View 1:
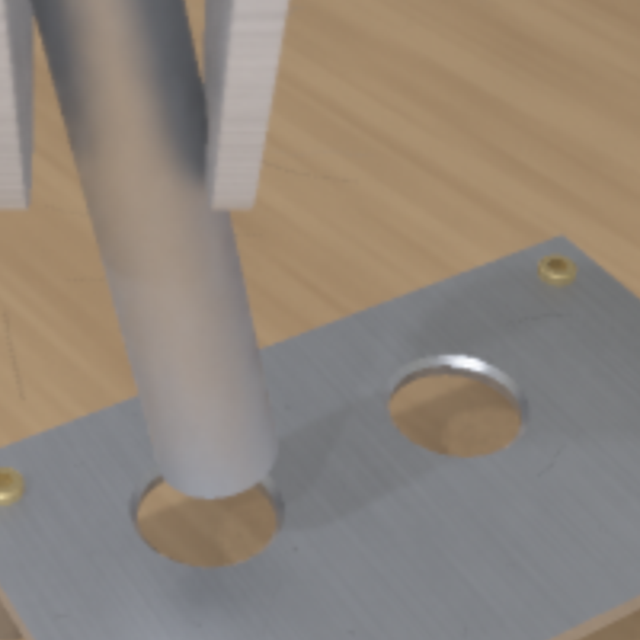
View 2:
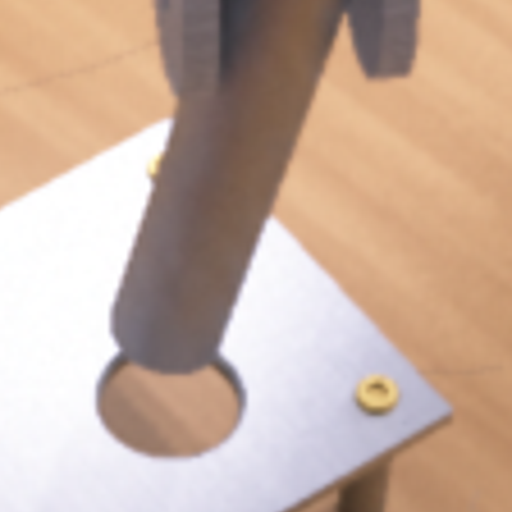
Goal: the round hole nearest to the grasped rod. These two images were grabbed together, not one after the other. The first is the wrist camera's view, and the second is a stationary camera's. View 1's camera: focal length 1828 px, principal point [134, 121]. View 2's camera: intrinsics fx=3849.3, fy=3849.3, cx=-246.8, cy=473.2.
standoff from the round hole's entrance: 9.5 mm
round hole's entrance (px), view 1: [207, 507]
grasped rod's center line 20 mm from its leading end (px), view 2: [211, 195]
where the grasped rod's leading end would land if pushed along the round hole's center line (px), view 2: [160, 385]
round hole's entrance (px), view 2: [169, 397]
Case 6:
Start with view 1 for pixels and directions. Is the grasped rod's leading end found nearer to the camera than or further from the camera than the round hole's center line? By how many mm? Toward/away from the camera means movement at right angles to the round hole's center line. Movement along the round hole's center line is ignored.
nearer, 1.5 mm
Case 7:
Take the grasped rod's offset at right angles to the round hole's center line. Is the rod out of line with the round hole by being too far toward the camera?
Yes
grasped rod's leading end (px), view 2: [164, 329]
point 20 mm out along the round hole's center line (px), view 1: [212, 358]
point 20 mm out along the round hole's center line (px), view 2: [178, 277]
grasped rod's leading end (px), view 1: [217, 450]
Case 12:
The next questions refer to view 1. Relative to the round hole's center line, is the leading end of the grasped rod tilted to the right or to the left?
right
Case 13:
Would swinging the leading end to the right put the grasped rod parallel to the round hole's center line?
no
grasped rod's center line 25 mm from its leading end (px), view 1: [171, 260]
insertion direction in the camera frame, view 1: [0.00, 0.82, 0.57]
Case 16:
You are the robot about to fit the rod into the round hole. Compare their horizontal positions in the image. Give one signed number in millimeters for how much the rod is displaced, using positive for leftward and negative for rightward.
-0.8 mm
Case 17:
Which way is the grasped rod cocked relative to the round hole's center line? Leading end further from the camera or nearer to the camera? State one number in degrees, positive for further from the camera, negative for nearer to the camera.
4
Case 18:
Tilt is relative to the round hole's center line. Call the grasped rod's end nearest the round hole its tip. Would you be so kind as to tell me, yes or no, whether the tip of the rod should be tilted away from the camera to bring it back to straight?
No
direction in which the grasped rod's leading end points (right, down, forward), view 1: [0.19, 0.78, 0.60]
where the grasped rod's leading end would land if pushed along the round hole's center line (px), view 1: [214, 519]
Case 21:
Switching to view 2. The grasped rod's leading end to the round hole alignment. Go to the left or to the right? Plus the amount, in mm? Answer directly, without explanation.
right, 1.0 mm
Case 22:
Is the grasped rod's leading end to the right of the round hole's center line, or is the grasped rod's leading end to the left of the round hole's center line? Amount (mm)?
left, 1.0 mm
